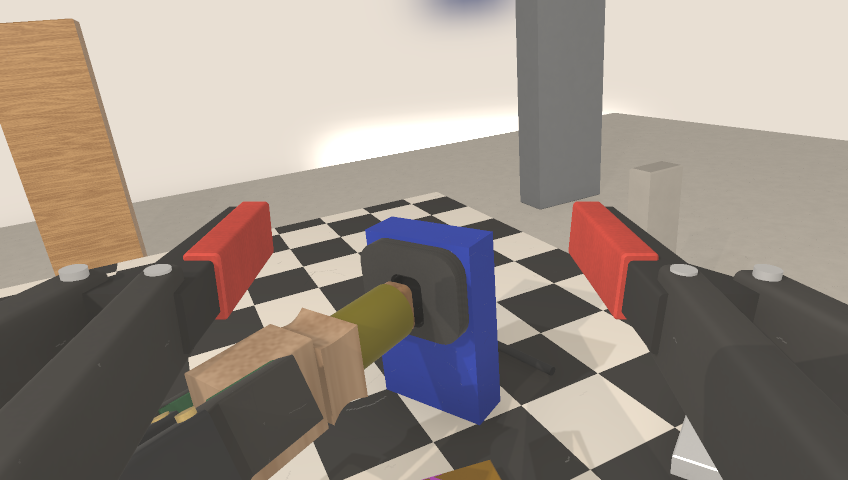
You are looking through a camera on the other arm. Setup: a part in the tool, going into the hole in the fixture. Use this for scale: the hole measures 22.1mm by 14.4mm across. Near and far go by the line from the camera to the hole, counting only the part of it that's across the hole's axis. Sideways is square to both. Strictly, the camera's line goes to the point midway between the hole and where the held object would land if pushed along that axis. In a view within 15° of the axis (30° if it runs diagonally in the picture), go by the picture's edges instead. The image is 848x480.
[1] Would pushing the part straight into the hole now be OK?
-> Yes. It's lined up and straight, so push it straight in.
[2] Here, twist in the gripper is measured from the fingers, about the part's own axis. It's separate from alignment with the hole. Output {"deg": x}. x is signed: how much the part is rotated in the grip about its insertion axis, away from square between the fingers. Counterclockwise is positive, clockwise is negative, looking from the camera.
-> {"deg": -26}
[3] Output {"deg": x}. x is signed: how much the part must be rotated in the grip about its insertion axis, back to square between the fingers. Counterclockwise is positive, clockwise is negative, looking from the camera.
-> {"deg": 26}
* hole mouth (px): (407, 301)
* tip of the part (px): (400, 304)
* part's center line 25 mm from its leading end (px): (362, 332)
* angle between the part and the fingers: 2 deg
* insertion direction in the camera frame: [0.58, -0.34, 0.74]
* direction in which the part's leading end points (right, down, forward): [0.58, -0.34, 0.74]
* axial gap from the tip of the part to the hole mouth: 4.4 mm
